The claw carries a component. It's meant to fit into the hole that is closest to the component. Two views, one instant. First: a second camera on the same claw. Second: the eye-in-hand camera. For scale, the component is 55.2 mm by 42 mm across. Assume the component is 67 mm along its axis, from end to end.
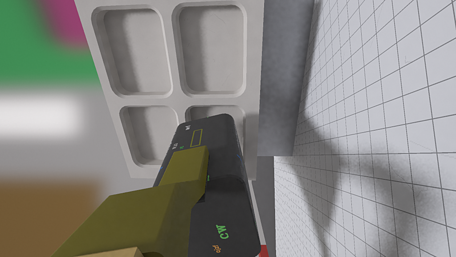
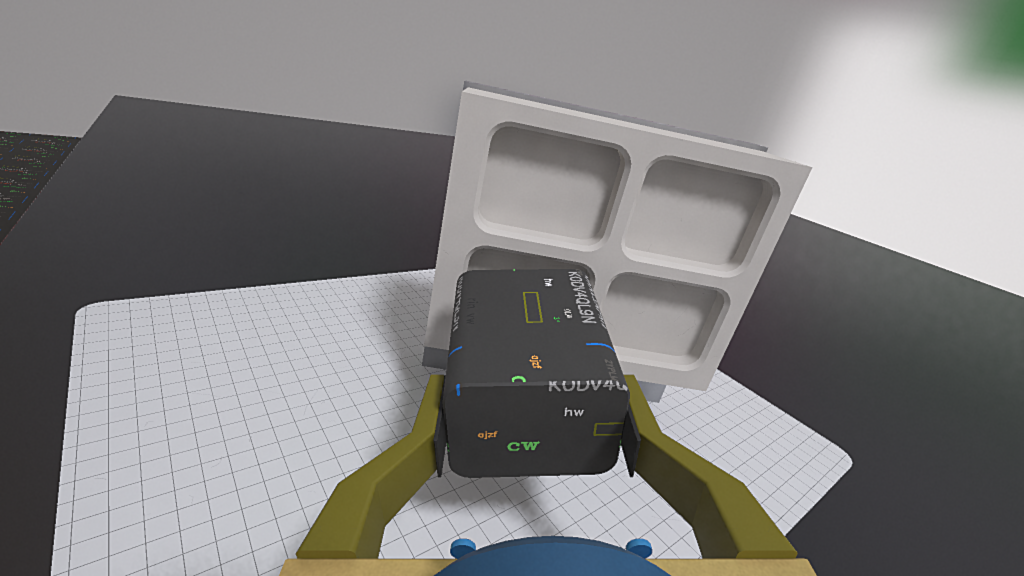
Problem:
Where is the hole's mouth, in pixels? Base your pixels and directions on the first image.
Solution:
(216,139)
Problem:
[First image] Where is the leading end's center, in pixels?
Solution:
(212,150)
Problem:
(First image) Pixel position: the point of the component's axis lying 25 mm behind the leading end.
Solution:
(211,171)
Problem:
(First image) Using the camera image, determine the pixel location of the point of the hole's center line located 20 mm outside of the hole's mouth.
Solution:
(213,154)
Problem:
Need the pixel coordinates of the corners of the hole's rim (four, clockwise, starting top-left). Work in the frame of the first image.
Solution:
(186,107), (243,107), (242,167), (193,167)
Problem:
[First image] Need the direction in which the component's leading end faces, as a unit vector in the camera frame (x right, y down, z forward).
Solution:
[-0.03, -0.43, 0.90]
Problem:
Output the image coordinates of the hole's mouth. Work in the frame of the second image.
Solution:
(523,300)
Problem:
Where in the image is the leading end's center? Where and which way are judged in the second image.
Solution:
(522,311)
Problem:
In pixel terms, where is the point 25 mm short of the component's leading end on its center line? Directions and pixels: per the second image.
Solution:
(526,347)
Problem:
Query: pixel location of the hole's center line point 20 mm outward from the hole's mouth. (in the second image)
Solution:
(526,322)
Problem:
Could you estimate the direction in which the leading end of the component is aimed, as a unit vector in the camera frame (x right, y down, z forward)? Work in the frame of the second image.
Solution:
[-0.03, -0.52, 0.85]
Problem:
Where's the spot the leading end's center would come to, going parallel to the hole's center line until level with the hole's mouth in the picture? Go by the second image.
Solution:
(521,297)
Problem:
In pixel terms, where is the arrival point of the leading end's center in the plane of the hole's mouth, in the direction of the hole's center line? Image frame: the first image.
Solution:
(214,141)
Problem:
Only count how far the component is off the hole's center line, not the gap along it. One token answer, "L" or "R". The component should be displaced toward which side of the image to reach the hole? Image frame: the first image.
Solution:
R
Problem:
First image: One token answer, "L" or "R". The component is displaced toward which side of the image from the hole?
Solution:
L
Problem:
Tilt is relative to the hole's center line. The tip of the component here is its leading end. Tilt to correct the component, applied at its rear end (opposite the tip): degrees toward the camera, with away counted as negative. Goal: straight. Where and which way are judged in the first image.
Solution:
-3°
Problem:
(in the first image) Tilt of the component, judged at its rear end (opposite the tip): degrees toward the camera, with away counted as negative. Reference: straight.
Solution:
3°
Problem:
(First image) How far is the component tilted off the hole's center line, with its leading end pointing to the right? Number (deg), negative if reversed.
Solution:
-5
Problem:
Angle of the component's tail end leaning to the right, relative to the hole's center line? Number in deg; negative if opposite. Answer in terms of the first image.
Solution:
5
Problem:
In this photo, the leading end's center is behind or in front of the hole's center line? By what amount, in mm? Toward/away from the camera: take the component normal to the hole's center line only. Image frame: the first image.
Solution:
1.9 mm behind
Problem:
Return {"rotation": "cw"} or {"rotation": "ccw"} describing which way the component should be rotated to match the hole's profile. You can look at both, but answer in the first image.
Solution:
{"rotation": "cw"}
